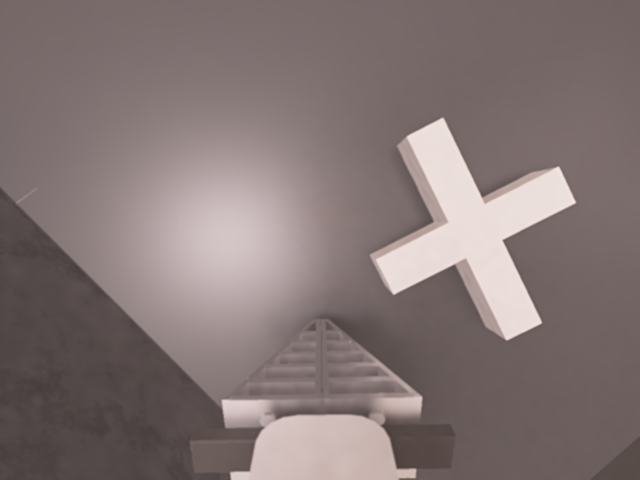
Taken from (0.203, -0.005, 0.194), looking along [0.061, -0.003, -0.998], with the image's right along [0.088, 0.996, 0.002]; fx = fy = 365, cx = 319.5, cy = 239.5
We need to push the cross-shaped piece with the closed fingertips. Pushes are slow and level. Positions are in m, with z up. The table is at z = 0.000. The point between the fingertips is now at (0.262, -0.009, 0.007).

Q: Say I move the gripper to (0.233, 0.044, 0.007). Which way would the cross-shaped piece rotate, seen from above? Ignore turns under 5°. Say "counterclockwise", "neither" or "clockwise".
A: neither
